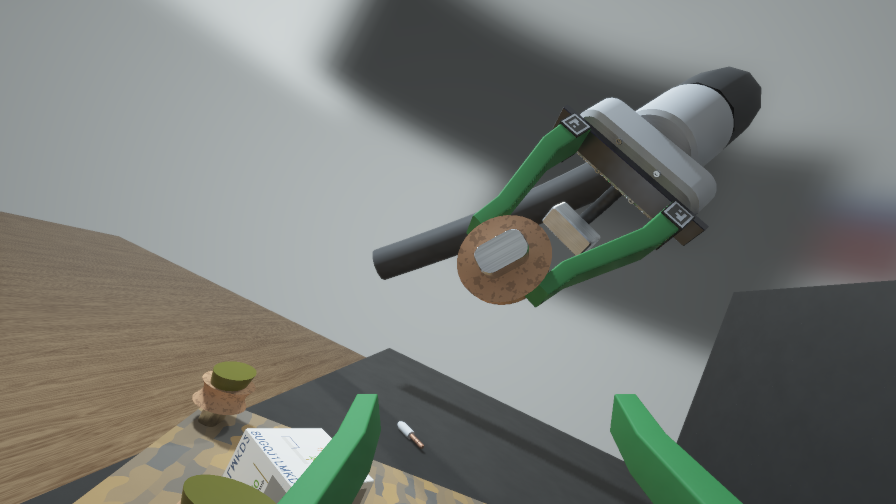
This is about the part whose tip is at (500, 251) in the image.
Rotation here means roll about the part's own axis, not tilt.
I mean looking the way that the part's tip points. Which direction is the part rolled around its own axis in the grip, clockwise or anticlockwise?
Anticlockwise

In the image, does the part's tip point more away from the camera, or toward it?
Toward
